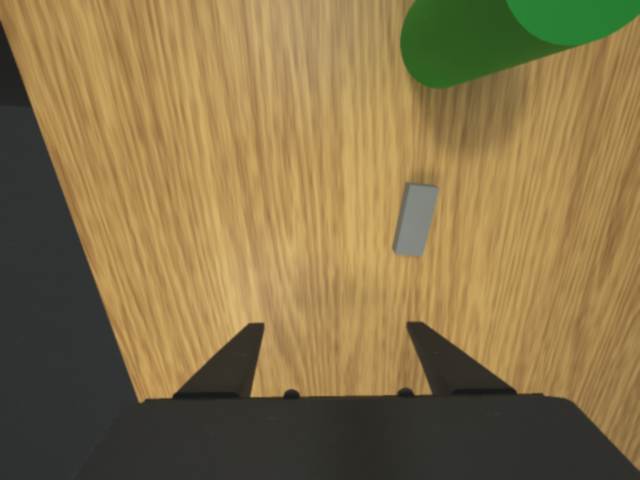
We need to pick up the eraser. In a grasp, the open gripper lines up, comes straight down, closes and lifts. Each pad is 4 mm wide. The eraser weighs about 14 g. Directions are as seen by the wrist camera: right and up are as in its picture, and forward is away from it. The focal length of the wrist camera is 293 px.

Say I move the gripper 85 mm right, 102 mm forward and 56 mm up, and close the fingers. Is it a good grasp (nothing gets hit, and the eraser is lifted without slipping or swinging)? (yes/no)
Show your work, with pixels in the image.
Open fingertips: (390, 221) and (472, 221)
Their height above the table: 5 mm
Way in: clear.
The fingers overlap it by 7 mm from their tips.
Width at the pads: 23 mm
Once gripped, the pads press on it head-on.
Weight: about 14 g
Center of mass: (414, 219), 2 mm horizontally from the middle of where it's gripped
The pads can hold that.
Answer: yes

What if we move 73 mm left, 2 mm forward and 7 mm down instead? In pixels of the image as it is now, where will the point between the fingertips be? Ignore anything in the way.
(185, 337)

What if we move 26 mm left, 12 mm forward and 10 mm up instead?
(284, 298)

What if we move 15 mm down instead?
(335, 355)

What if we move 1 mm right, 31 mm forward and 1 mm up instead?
(333, 308)

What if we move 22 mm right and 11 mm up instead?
(381, 301)

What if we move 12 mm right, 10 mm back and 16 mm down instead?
(363, 366)

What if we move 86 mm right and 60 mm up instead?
(516, 199)

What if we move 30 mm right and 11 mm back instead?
(405, 332)
